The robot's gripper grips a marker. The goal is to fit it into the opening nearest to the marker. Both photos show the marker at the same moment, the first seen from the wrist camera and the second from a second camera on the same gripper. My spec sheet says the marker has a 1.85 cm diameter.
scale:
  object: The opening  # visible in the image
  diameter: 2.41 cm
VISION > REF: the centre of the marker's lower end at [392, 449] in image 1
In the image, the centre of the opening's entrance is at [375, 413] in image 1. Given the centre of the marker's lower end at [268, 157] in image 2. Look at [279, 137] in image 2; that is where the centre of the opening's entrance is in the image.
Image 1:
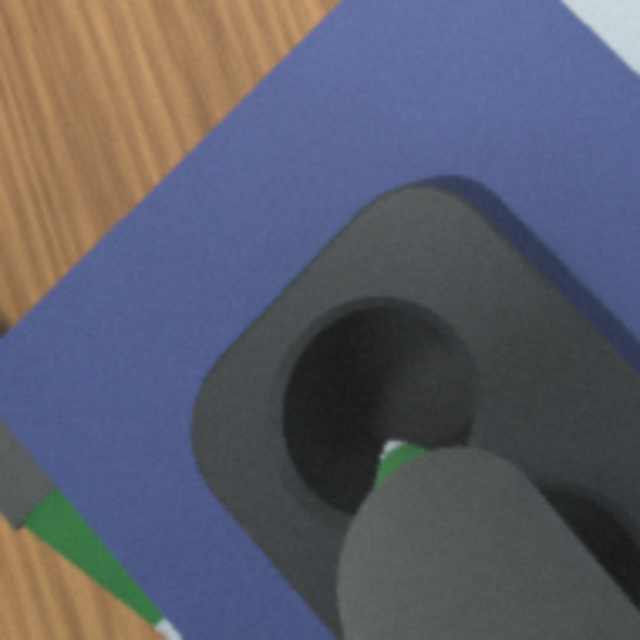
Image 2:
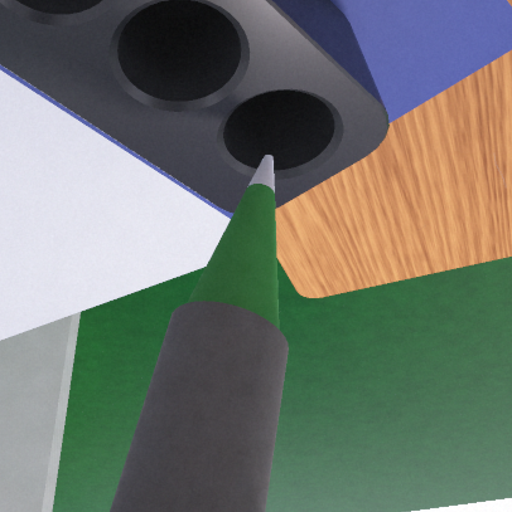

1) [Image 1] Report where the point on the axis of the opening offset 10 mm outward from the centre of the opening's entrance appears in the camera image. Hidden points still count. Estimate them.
[361, 433]
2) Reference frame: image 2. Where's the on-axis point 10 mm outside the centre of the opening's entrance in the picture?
[285, 171]
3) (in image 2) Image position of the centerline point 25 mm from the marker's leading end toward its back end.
[245, 257]
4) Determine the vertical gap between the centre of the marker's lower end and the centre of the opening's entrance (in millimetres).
8.2
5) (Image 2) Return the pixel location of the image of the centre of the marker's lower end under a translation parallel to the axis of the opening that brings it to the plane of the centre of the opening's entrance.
[264, 130]
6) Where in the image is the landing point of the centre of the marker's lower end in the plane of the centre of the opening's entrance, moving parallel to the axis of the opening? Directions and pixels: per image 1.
[403, 431]
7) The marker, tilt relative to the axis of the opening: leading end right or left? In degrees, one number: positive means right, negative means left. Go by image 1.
-16
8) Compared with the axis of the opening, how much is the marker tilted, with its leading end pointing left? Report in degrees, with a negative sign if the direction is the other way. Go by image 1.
16
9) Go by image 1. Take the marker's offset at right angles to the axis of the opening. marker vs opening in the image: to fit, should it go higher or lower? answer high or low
high
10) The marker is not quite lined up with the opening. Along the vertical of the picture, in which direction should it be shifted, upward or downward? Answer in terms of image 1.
Upward
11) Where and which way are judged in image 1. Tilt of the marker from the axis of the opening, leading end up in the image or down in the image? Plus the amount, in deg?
0°
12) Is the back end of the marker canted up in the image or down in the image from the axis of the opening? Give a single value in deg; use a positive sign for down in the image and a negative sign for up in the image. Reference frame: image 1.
0
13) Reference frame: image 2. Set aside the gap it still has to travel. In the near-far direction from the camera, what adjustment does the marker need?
Move it farther from the camera.
